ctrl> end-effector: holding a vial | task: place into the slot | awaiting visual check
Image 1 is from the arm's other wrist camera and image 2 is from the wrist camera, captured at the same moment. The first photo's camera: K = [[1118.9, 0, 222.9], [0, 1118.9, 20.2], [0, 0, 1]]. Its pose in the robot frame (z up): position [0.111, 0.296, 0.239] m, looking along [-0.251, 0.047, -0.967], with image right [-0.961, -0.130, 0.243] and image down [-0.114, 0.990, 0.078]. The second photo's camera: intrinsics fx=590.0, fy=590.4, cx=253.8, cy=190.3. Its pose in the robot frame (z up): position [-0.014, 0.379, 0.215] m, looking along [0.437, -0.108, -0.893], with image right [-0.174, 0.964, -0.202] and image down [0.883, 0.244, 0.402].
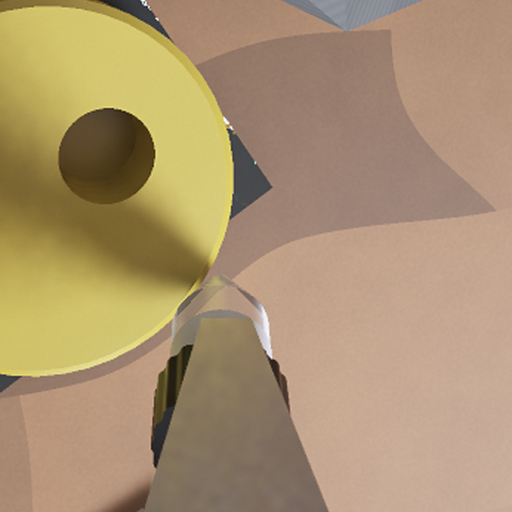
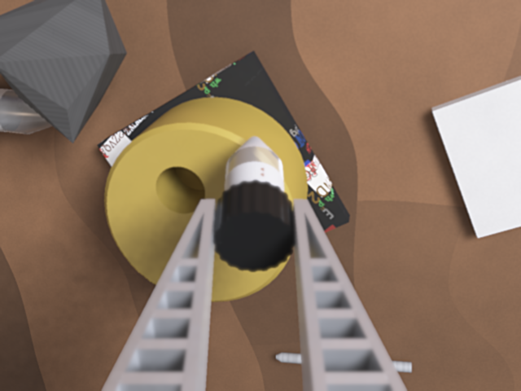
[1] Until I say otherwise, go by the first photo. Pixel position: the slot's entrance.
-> (107, 156)
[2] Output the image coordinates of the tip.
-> (219, 284)
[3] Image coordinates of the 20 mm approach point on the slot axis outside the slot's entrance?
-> (124, 180)
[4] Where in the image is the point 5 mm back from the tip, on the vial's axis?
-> (219, 298)
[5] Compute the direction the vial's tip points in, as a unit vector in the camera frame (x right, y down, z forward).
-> [-0.01, -0.28, 0.96]
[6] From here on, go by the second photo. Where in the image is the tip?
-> (254, 142)
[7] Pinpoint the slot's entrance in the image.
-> (180, 190)
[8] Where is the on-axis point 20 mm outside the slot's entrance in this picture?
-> (160, 216)
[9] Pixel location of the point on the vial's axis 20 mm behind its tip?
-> (254, 179)
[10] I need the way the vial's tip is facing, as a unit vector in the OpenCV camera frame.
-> [0.00, -0.61, 0.79]
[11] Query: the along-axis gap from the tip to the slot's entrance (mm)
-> 0.8 mm
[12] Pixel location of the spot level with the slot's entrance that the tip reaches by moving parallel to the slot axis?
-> (254, 141)
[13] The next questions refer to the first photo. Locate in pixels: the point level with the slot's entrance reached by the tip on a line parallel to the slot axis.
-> (218, 282)
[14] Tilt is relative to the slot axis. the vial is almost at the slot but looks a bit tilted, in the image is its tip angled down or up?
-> its tip is angled up.
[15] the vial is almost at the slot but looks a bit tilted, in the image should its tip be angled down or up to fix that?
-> its tip should be angled down.
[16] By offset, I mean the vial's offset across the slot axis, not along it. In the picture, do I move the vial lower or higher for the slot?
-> Move it higher in the picture.
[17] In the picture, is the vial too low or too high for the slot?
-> It's too low in the picture.
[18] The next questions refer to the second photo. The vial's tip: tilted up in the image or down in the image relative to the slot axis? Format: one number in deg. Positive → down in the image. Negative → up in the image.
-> -13.5
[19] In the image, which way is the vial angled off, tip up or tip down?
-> Tip up
